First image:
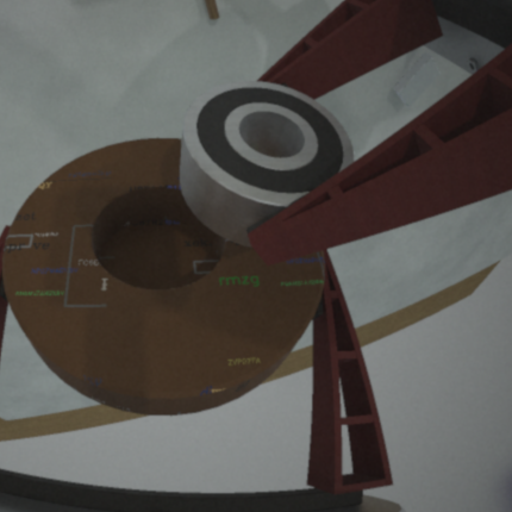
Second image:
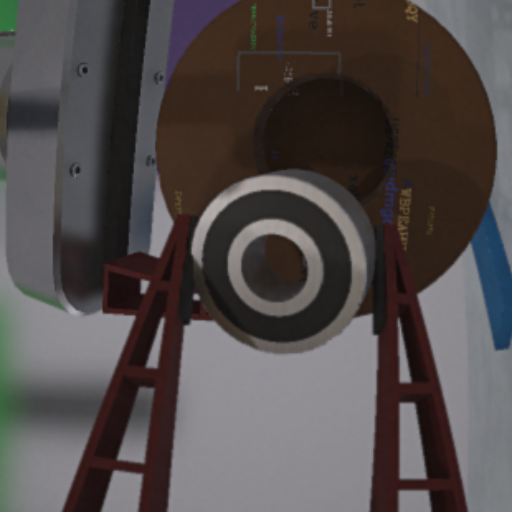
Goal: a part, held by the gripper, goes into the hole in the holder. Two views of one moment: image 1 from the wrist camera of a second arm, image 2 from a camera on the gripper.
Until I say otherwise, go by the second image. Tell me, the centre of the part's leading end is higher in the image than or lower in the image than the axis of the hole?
lower
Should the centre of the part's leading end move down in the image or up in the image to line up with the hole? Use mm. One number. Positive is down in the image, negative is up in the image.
-25.3
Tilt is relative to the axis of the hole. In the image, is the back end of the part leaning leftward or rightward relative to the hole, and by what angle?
Leftward, 8°
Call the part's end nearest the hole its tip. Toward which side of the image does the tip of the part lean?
Right
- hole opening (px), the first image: (158, 231)
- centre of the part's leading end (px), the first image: (257, 180)
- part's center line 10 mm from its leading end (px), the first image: (266, 153)
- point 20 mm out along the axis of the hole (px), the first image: (158, 182)
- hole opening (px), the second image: (324, 145)
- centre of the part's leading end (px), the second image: (294, 252)
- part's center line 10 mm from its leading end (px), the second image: (282, 261)
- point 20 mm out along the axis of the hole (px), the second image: (318, 148)
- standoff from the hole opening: 23.6 mm
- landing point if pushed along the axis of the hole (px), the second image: (305, 233)
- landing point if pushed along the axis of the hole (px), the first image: (243, 239)
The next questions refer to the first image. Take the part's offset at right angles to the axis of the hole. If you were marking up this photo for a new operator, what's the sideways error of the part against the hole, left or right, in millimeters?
Right, 25.8 mm
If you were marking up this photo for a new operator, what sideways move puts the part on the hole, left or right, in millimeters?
Left, 25.8 mm
